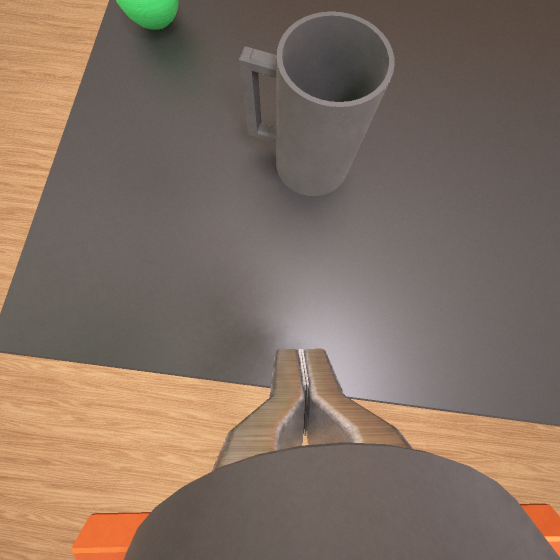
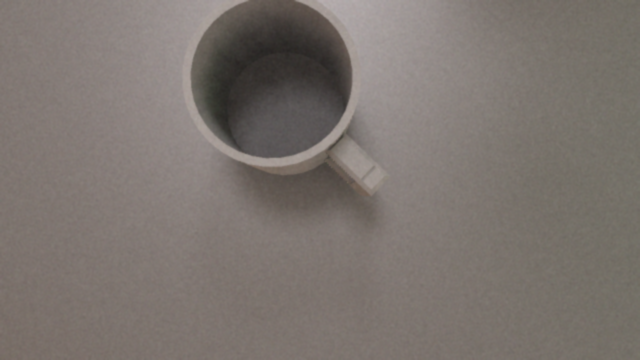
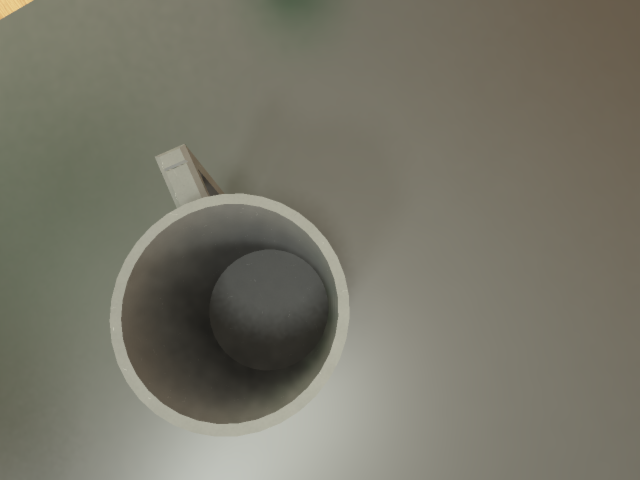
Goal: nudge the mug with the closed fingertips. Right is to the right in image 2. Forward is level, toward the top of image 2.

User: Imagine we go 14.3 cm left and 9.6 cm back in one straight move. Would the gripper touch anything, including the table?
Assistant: No
